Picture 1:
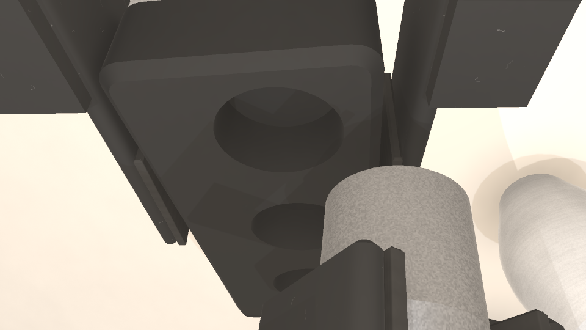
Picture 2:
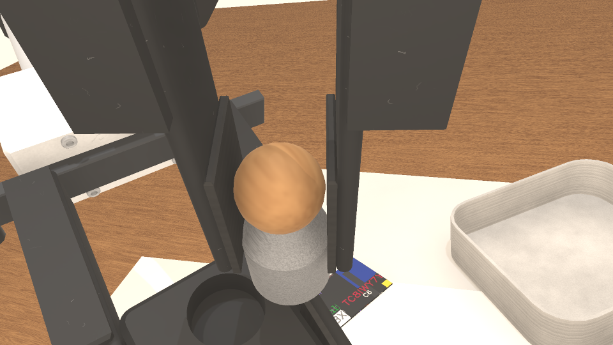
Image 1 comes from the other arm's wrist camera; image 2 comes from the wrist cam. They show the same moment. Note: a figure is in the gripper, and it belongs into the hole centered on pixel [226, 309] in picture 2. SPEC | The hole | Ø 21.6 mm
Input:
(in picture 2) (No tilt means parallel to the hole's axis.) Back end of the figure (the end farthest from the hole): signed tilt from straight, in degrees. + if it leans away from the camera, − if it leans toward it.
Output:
2°
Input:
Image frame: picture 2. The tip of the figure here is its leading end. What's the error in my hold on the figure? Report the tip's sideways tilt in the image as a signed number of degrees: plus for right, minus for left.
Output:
6°
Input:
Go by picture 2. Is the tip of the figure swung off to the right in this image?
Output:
Yes.
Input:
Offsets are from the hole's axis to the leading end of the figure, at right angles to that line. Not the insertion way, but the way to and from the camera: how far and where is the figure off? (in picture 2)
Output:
5.7 mm too far from the camera
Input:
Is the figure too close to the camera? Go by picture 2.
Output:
No.
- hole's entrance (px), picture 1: (278, 134)
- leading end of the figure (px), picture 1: (395, 208)
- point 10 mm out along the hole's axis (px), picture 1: (275, 184)
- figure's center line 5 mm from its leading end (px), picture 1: (396, 237)
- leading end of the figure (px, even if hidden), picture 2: (290, 268)
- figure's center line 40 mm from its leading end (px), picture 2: (278, 176)
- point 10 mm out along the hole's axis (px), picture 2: (224, 294)
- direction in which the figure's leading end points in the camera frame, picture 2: [0.04, 0.62, 0.79]
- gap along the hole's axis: 12.5 mm
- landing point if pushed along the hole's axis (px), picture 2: (288, 287)
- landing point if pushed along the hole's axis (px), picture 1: (387, 144)
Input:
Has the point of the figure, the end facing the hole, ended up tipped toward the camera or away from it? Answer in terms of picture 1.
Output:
Away from it
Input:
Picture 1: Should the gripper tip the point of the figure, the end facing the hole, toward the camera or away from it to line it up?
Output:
Toward the camera
